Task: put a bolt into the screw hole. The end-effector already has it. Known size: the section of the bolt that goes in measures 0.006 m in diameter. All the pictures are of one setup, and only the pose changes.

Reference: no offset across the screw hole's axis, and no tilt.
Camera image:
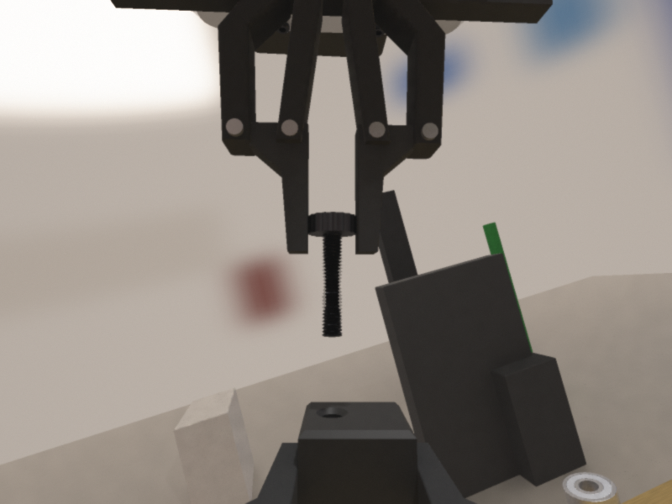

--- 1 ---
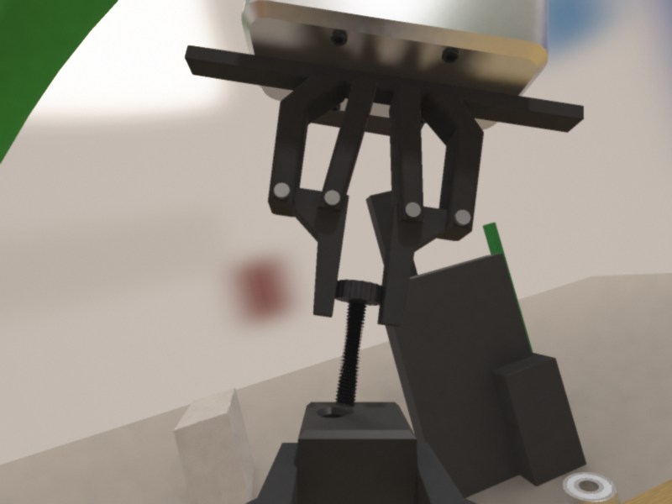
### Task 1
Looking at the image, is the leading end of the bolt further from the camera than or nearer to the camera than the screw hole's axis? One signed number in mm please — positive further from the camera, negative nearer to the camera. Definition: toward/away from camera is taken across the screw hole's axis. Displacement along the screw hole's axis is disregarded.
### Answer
0.3
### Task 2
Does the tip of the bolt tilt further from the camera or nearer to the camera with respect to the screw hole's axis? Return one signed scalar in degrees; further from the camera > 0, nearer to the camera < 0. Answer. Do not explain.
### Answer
-9

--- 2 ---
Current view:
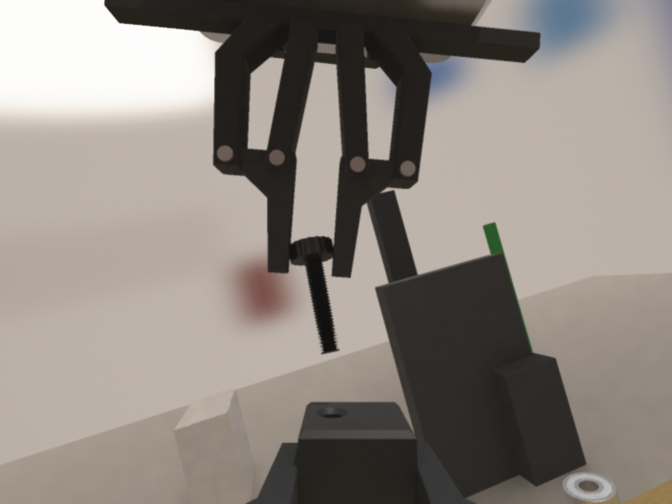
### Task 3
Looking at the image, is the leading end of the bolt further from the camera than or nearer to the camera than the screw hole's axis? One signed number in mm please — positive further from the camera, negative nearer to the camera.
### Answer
5.4
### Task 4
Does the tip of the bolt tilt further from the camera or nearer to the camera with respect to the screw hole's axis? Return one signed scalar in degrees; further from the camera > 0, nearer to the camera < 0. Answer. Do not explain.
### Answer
-10

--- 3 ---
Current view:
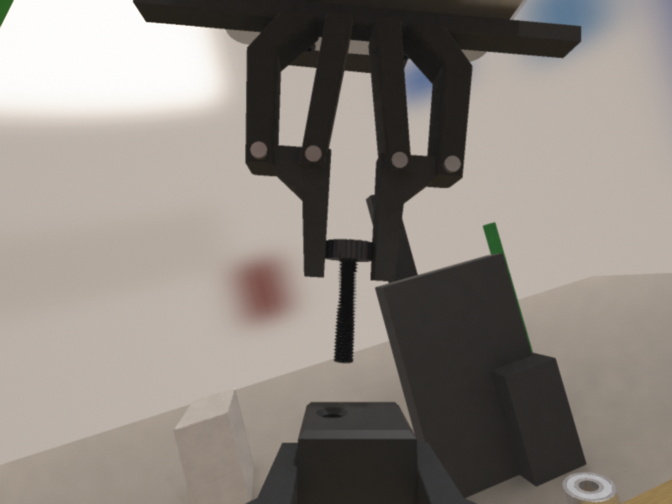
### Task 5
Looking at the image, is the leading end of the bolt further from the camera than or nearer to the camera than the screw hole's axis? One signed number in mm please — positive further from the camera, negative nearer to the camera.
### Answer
1.5
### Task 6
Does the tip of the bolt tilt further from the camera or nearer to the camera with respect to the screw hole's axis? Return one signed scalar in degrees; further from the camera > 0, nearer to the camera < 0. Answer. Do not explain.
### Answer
0

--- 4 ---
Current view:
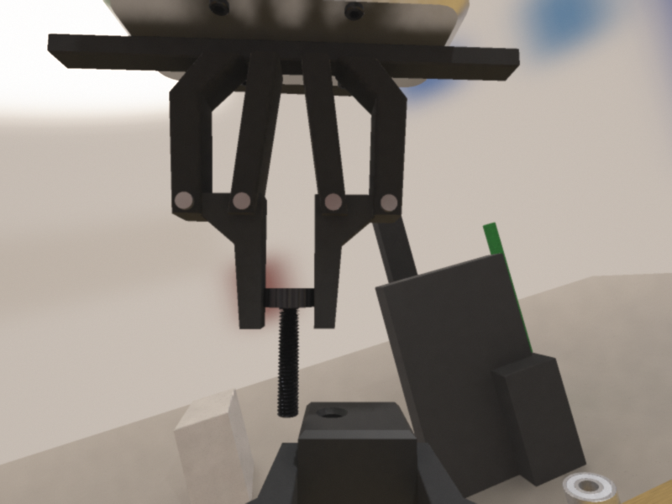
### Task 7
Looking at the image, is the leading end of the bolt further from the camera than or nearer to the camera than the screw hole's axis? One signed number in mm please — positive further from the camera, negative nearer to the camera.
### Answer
-1.4
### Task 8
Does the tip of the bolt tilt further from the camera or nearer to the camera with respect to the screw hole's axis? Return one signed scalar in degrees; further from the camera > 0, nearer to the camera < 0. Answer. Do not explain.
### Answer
0

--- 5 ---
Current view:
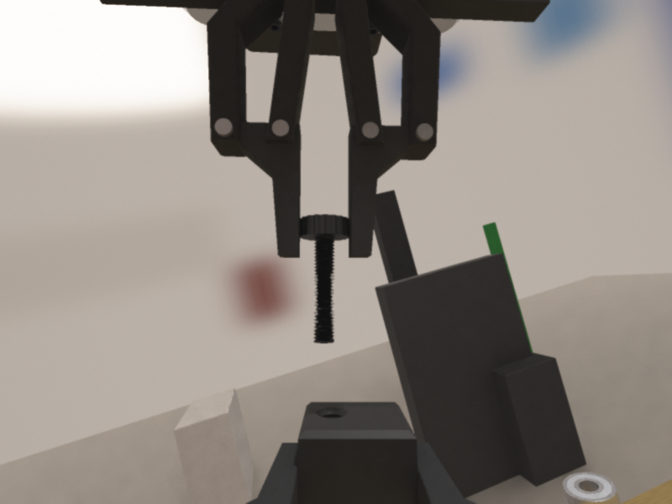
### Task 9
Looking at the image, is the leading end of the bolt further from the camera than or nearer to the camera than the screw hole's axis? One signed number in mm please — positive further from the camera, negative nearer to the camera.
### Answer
-3.2
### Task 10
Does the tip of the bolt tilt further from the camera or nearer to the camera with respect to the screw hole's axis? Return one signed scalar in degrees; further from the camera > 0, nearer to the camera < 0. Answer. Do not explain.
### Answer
-1

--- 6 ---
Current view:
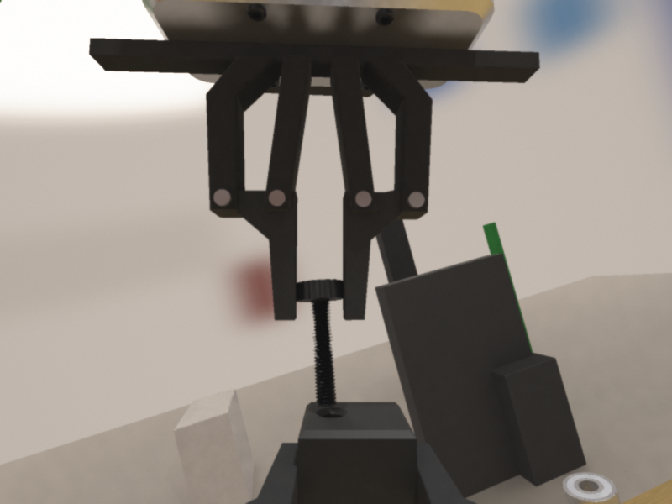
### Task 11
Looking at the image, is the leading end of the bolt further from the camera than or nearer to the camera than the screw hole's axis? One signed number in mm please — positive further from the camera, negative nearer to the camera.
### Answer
-0.1
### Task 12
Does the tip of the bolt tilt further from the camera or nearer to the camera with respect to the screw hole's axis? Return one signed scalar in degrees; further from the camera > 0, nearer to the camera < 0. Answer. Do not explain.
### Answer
-6

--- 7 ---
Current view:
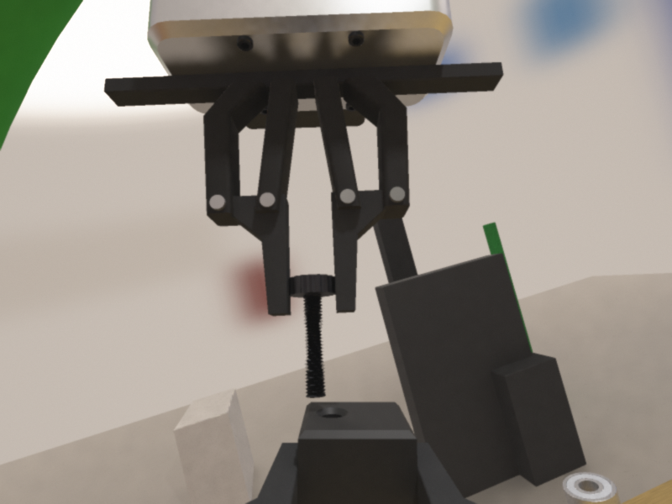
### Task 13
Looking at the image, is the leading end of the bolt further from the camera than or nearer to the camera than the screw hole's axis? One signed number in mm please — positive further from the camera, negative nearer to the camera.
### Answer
2.9
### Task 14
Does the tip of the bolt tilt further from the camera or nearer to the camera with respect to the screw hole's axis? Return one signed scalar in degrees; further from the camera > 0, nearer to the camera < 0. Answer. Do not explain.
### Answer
-8
